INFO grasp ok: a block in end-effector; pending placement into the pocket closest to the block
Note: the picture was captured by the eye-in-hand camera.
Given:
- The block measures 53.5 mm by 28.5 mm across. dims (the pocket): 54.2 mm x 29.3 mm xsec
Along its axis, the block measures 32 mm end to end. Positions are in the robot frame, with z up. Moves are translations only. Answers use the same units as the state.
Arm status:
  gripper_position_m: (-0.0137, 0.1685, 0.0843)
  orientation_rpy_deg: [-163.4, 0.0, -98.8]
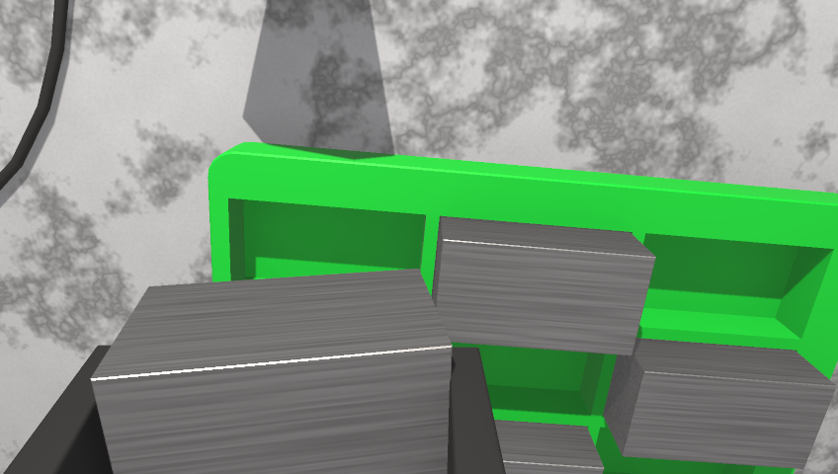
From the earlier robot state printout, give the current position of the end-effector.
(-0.0137, 0.1685, 0.0843)
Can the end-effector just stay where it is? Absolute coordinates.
(-0.0137, 0.1685, 0.0843)
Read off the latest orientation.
[-163.4, 0.0, -98.8]
